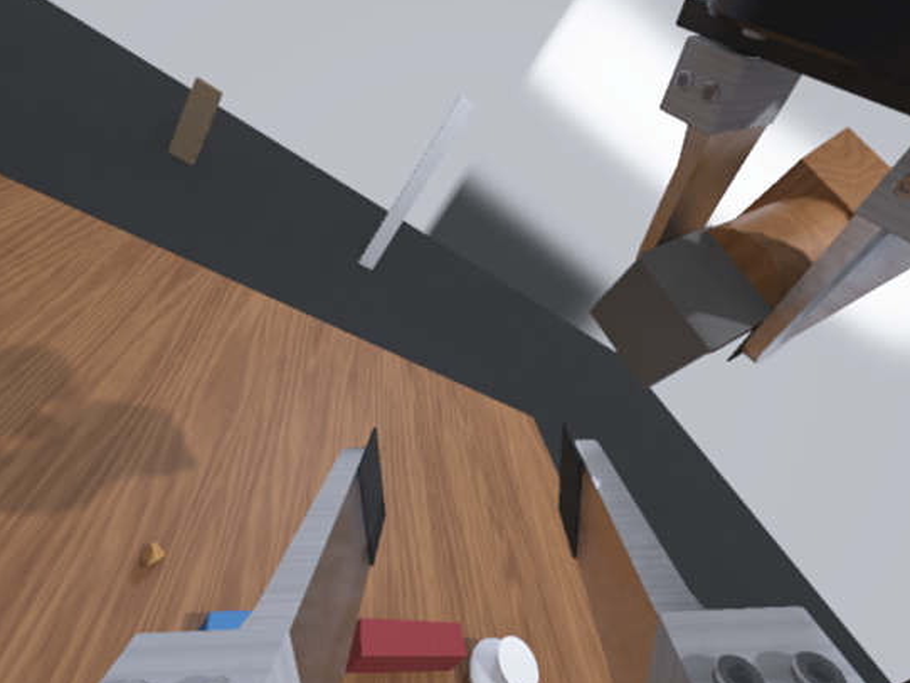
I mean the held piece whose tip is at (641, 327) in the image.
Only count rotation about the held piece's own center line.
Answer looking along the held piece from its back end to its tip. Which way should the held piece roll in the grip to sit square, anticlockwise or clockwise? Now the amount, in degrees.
17° clockwise

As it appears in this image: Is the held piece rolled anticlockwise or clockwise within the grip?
Clockwise

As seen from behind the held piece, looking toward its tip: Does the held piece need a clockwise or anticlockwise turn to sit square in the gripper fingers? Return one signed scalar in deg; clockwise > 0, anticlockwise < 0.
17

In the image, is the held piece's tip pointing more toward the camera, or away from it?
Toward
